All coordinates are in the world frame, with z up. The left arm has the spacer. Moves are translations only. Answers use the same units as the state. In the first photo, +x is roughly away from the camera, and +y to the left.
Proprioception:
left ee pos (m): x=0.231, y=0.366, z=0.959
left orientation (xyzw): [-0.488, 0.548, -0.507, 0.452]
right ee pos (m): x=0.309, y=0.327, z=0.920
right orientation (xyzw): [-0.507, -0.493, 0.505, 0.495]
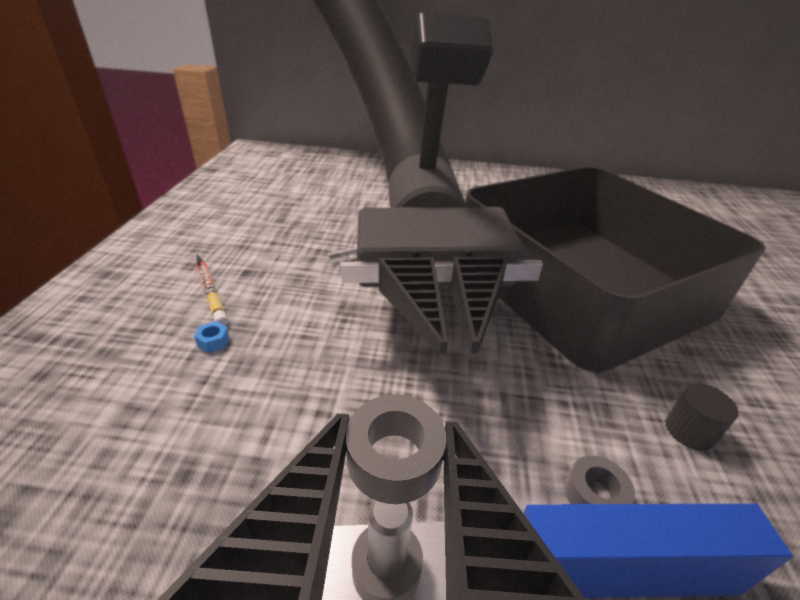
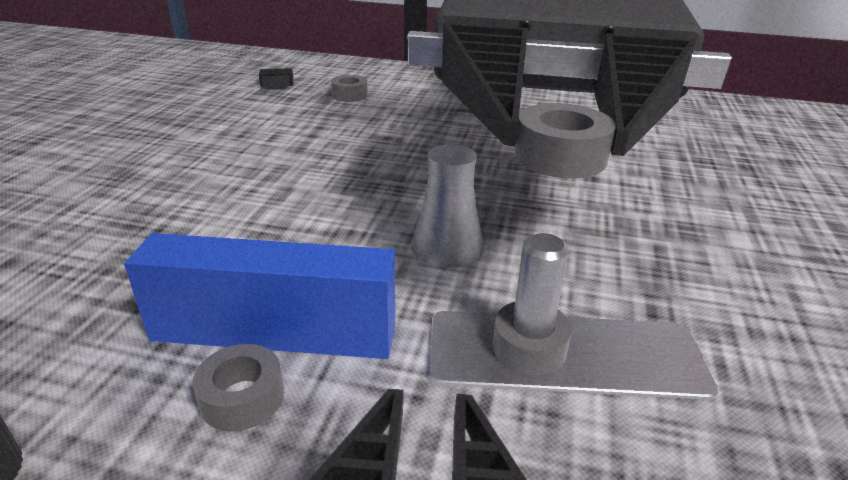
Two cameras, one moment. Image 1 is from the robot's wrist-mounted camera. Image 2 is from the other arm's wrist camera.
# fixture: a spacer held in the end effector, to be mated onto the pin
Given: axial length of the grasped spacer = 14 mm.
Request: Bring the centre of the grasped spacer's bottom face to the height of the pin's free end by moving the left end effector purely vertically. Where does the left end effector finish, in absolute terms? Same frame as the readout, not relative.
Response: x=0.231, y=0.366, z=0.924
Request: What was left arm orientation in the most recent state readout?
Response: [-0.488, 0.548, -0.507, 0.452]
